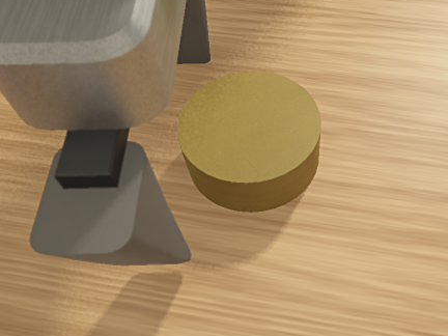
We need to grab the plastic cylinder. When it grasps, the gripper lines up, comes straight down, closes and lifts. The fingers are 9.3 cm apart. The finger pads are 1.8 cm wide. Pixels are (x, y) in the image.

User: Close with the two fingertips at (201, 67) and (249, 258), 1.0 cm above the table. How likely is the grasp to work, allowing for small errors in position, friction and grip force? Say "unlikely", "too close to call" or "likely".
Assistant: likely
